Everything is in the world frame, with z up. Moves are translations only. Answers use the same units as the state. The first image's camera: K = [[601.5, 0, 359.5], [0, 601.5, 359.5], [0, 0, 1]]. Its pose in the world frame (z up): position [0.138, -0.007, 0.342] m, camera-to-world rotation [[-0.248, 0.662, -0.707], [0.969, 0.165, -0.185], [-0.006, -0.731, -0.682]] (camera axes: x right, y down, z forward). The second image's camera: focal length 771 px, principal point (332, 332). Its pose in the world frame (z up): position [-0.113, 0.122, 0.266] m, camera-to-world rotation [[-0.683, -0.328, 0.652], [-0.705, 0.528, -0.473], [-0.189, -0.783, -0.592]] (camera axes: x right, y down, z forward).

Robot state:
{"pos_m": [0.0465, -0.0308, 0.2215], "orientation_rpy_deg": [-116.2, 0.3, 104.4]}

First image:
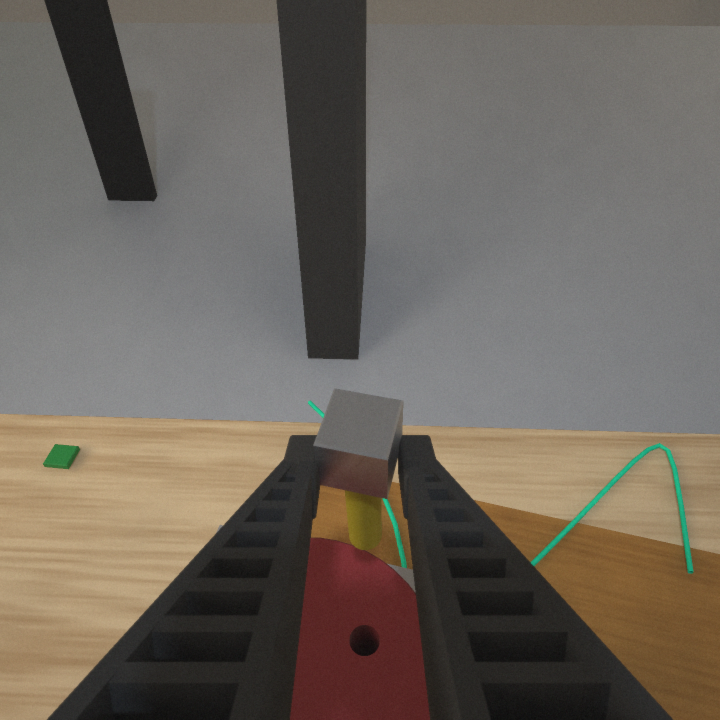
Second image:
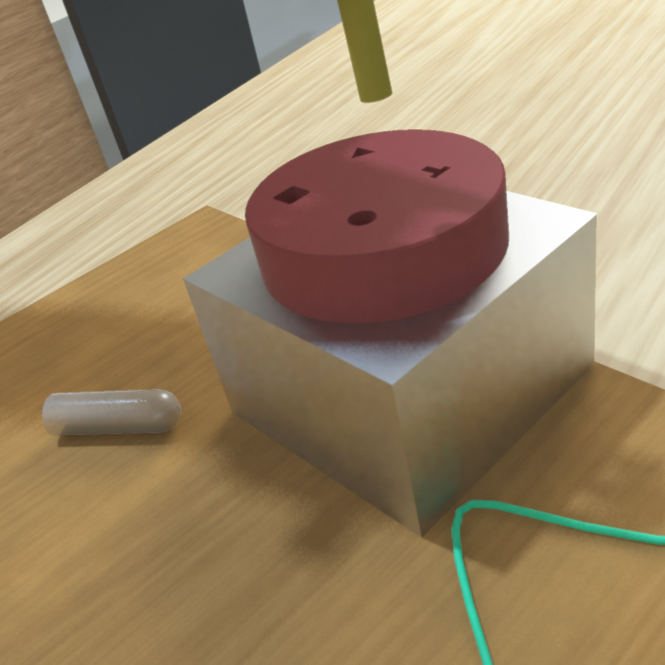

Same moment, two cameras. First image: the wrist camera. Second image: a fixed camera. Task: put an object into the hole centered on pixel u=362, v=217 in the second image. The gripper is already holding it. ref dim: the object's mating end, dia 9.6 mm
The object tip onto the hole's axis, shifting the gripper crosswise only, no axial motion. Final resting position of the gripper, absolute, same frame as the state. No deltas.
[0.0594, -0.0278, 0.2215]
